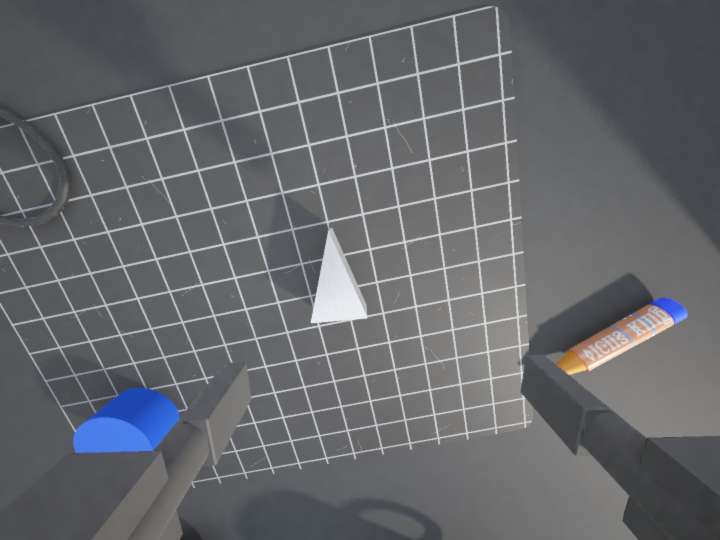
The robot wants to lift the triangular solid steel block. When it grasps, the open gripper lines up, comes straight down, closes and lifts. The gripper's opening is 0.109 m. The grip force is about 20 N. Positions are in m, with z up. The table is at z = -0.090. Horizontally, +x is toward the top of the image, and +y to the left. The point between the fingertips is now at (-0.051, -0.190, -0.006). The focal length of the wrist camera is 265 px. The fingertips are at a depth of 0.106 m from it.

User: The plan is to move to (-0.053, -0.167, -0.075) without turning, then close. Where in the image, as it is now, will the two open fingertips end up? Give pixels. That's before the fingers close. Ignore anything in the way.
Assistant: (256, 315) and (423, 311)

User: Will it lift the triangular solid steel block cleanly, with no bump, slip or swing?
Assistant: Yes

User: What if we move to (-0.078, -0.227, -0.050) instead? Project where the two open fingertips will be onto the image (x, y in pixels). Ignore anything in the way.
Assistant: (347, 371) and (532, 367)

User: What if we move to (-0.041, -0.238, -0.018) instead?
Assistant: (369, 344) and (620, 338)
